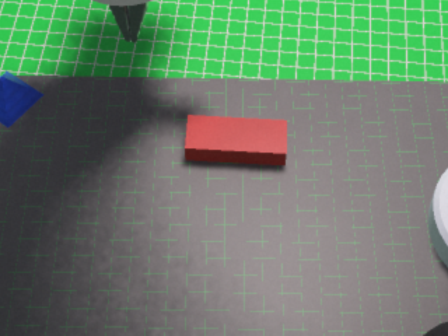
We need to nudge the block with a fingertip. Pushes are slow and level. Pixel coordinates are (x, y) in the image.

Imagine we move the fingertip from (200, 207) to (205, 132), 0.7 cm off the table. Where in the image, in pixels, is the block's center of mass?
(236, 140)

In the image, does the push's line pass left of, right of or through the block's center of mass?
Left of it

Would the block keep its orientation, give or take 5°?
No
